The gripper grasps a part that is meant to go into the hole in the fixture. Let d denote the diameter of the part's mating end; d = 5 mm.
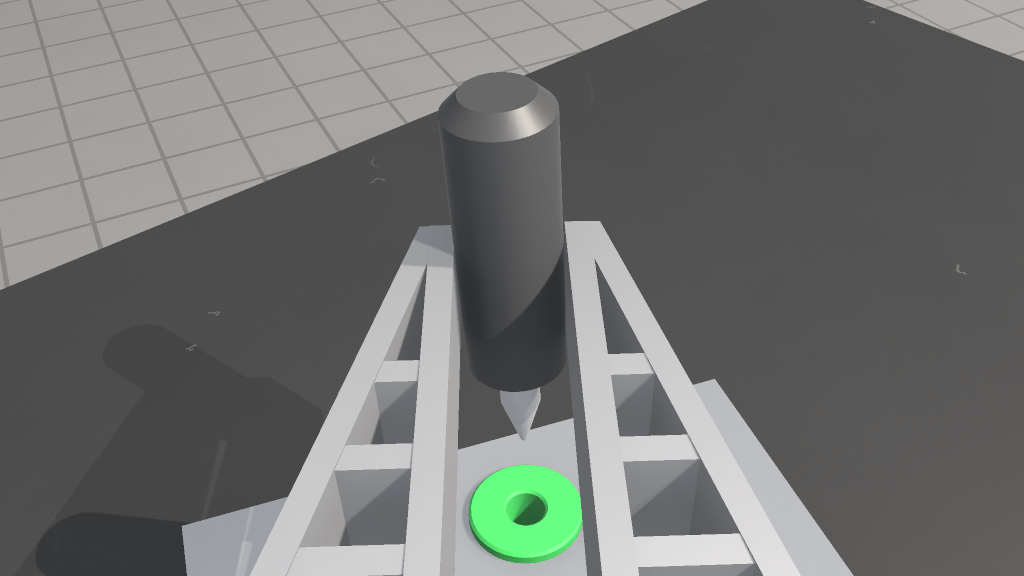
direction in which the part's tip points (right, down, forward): [0.06, 0.76, 0.64]
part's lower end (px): (523, 438)
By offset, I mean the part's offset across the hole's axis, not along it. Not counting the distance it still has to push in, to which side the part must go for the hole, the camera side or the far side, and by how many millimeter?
To the far side, 3 mm.
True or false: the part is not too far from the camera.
True
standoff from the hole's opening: 19 mm
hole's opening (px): (525, 507)
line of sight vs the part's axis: 41°
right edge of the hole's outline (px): (545, 506)
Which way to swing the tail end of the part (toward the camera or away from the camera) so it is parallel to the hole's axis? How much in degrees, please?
0°
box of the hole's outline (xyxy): [505, 491, 545, 523]
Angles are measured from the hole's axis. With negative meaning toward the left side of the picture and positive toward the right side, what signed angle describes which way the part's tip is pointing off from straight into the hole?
+2°
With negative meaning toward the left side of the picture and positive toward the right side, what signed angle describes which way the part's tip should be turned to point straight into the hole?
-2°
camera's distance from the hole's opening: 14.9 cm
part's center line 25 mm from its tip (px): (512, 293)
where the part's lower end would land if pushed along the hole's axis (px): (525, 526)
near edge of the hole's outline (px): (526, 523)
